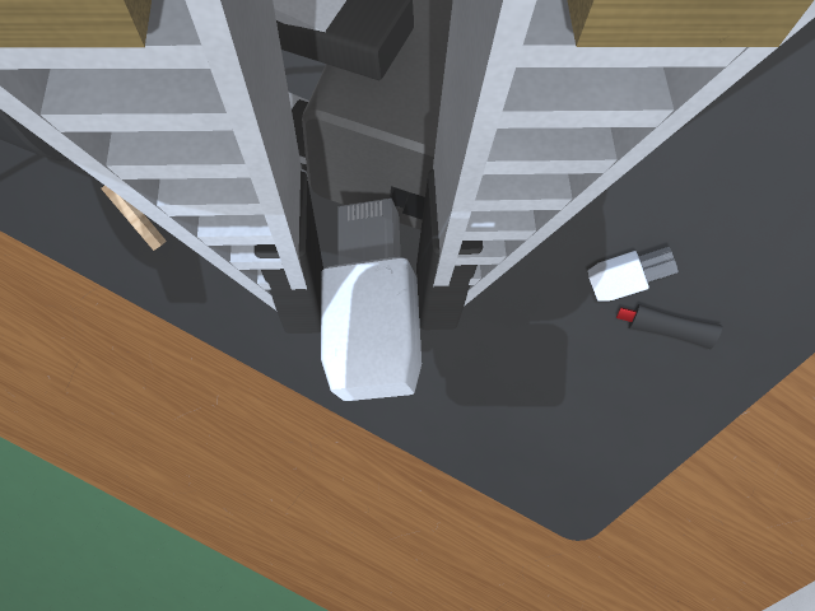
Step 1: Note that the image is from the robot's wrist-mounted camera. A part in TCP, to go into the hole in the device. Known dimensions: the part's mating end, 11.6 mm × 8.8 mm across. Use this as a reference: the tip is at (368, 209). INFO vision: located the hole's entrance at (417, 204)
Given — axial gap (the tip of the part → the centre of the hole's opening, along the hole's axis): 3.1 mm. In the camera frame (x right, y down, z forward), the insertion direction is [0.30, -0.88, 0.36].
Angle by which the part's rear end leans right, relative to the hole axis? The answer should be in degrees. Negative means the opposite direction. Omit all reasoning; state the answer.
+19.6

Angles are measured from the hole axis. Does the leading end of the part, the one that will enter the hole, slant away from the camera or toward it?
away

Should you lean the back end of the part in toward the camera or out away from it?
away

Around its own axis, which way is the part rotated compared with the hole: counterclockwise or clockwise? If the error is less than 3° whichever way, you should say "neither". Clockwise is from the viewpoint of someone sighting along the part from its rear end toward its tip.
counterclockwise

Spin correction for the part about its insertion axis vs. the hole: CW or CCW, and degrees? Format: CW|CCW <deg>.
CW 18.2

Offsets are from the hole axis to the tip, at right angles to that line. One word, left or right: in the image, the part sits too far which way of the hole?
left

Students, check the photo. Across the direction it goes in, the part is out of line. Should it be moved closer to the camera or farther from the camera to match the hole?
Closer
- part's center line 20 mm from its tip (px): (370, 295)
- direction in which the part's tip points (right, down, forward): [-0.04, -0.92, 0.38]
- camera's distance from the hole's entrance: 13.5 cm
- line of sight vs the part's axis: 58.8°
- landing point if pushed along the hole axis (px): (373, 197)
